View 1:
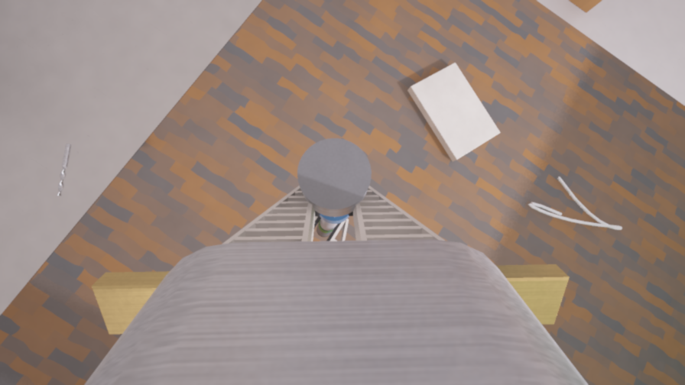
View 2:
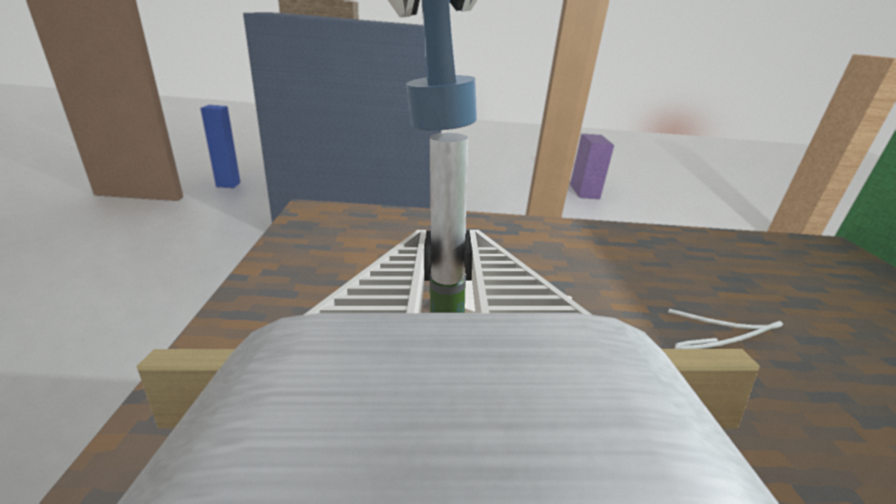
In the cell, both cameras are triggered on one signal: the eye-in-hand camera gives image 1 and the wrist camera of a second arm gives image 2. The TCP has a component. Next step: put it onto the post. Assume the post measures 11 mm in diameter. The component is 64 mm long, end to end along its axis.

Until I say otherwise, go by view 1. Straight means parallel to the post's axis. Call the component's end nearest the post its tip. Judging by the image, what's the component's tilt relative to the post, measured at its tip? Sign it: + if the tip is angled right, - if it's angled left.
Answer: 5°
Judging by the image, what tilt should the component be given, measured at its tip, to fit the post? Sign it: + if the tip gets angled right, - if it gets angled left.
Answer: -5°
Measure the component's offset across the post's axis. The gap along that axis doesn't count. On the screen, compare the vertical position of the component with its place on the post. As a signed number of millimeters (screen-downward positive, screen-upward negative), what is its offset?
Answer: -3.4 mm
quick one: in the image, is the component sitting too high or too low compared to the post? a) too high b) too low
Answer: a
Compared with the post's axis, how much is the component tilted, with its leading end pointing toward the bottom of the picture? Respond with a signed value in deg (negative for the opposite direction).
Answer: +2
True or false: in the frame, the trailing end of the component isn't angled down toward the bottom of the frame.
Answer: True
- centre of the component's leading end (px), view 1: (334, 206)
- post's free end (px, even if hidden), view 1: (333, 213)
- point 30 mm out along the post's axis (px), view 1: (338, 204)
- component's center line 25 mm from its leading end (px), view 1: (334, 196)
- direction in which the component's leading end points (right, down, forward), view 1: [-0.02, 0.22, 0.97]
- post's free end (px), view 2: (448, 137)
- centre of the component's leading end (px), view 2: (444, 122)
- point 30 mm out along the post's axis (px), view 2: (449, 17)
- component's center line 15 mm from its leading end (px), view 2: (439, 66)
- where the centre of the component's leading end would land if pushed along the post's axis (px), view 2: (444, 134)
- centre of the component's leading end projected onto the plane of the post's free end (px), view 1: (334, 207)
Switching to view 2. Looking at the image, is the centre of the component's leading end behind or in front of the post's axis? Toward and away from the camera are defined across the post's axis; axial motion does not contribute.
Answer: behind
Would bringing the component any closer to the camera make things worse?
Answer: No
